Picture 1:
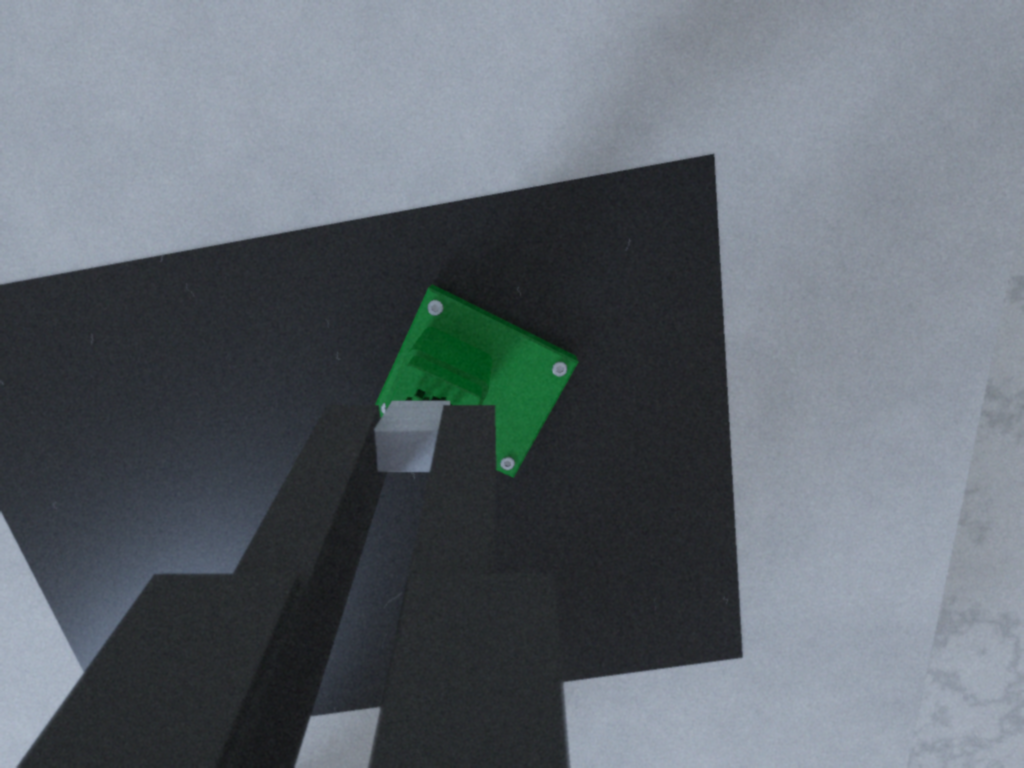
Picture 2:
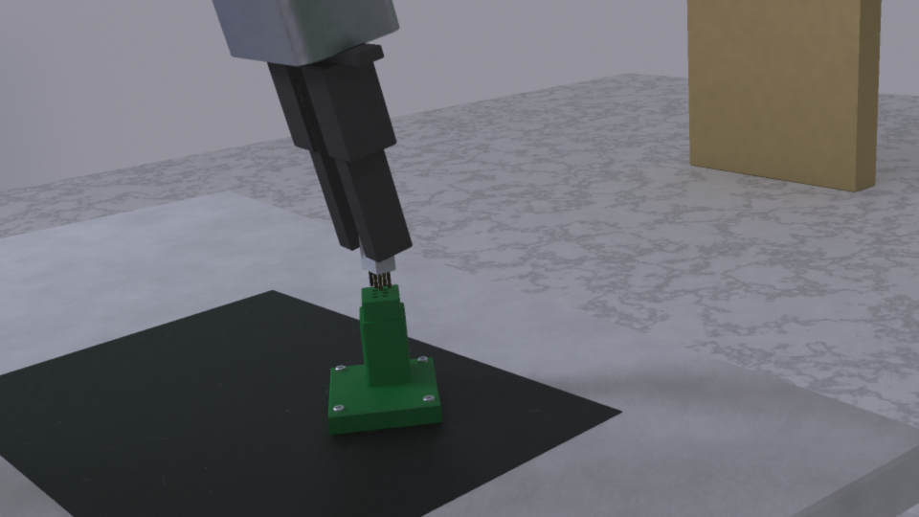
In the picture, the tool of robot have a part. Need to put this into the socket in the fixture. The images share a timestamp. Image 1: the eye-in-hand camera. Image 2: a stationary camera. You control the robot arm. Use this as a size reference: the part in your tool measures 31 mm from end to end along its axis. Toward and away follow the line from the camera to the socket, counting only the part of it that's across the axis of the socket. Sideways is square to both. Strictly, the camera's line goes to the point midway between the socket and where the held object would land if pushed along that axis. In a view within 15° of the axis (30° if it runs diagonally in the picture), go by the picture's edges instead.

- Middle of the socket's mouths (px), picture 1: (431, 408)
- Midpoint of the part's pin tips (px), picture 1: (427, 407)
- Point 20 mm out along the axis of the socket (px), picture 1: (421, 433)
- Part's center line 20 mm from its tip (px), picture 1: (416, 433)
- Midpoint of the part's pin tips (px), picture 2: (380, 287)
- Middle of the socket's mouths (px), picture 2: (380, 293)
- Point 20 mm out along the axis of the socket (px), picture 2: (376, 256)
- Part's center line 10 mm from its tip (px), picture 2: (378, 268)
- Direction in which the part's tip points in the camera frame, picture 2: [0.08, 0.95, 0.29]
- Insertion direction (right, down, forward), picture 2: [0.08, 0.95, 0.29]
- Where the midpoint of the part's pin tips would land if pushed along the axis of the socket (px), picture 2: (381, 292)
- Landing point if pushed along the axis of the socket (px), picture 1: (428, 404)
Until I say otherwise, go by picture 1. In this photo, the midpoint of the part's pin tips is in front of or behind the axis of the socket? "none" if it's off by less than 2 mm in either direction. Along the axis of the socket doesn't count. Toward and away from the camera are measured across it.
none
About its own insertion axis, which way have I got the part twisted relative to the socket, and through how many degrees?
Counterclockwise, through 27 degrees.
